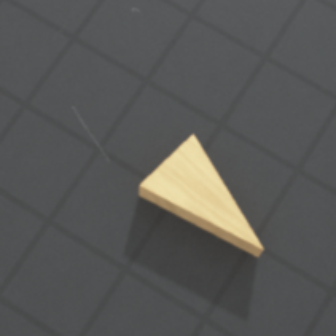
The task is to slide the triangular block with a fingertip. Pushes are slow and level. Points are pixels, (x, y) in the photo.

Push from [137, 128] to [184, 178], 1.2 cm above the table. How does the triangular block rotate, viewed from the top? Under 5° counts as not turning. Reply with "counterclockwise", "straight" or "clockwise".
straight
